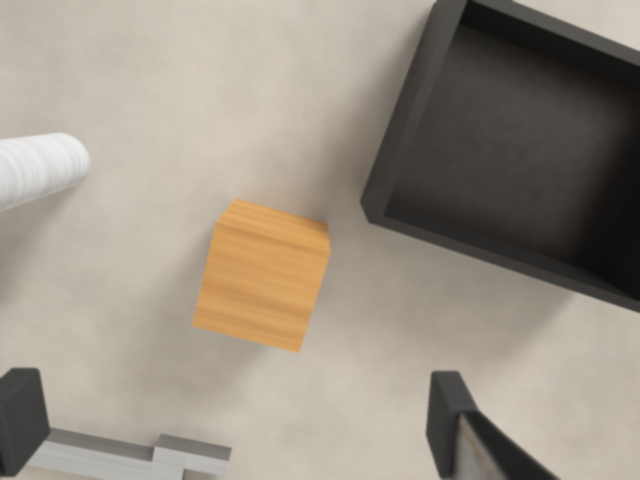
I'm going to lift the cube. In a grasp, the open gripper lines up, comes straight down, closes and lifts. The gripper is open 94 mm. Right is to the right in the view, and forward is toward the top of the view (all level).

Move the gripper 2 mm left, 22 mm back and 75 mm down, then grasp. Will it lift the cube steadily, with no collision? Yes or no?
No
